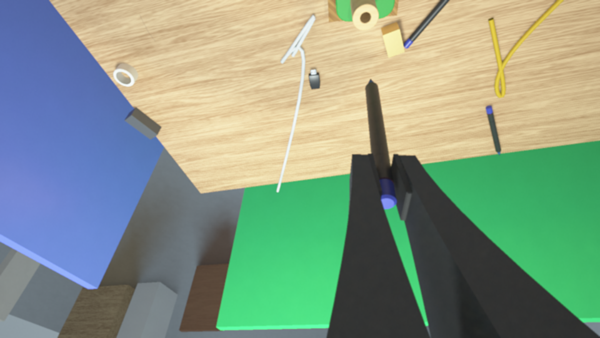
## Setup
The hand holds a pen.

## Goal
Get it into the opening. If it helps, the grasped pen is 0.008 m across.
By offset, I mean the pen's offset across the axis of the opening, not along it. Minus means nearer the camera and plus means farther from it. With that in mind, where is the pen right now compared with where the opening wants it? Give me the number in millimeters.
+2.3 mm

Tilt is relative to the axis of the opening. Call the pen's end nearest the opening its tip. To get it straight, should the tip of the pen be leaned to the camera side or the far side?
Lean it 8° to the camera side.

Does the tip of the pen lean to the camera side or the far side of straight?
It leans to the far side, by 8°.

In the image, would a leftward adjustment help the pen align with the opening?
No

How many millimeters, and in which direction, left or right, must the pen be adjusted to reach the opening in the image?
4.8 mm, right

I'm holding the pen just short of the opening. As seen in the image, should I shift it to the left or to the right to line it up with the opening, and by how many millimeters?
To the right, 4.8 mm
